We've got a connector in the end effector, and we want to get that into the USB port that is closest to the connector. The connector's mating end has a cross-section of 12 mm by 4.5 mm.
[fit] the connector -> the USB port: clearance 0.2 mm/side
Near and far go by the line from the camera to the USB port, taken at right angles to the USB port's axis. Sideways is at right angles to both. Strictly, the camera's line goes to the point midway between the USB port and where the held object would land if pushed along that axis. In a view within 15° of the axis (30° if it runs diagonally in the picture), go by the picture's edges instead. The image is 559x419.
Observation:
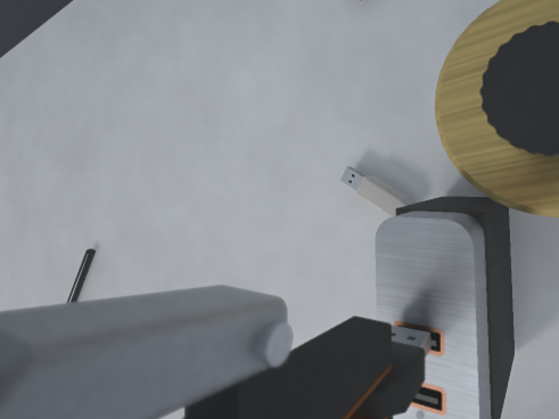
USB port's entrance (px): (418, 338)
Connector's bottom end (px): (409, 336)
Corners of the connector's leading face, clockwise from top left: (388, 324), (430, 332), (431, 350), (388, 340)
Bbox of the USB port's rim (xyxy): [396, 324, 440, 352]
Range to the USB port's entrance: 11.4 cm
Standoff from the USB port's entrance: 2.6 mm
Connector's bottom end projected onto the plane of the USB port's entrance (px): (412, 332)
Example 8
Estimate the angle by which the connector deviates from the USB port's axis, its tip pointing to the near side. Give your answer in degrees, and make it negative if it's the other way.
-2
